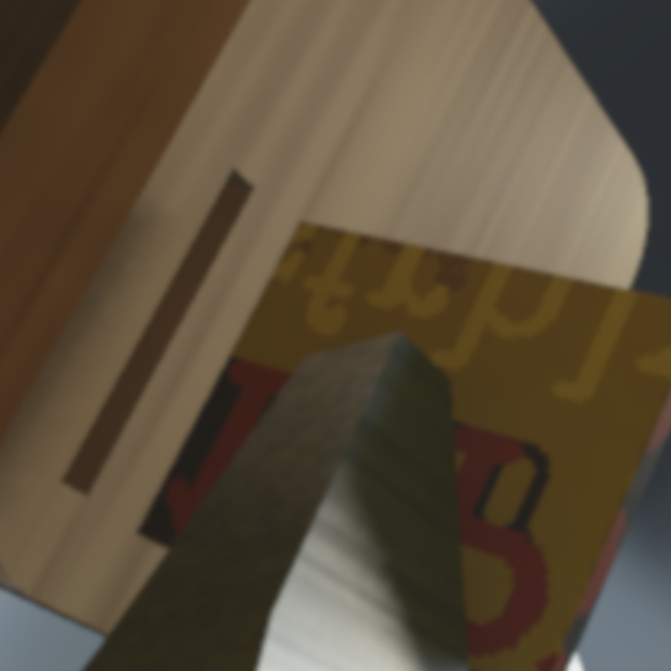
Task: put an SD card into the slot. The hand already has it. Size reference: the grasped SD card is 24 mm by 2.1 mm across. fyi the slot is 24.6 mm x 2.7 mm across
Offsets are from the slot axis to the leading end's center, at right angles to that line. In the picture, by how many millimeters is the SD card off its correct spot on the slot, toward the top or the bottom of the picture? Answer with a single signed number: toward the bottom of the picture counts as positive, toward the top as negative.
+2 mm
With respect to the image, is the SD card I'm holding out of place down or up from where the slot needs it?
down
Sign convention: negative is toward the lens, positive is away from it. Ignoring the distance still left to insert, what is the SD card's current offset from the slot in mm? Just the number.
3
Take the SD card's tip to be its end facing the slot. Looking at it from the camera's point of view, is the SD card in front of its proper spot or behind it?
behind
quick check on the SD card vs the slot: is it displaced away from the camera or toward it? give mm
away from the camera, 3 mm
